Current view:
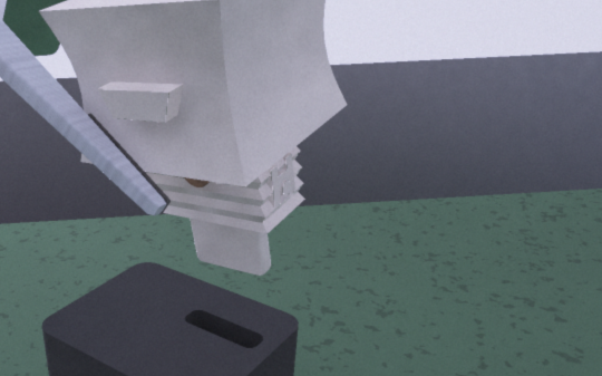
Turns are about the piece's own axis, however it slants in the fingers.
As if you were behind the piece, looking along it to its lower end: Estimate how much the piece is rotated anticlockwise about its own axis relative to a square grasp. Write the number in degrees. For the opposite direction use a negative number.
-1

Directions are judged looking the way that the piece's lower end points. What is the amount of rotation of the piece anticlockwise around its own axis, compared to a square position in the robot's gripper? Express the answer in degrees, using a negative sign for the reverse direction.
-1
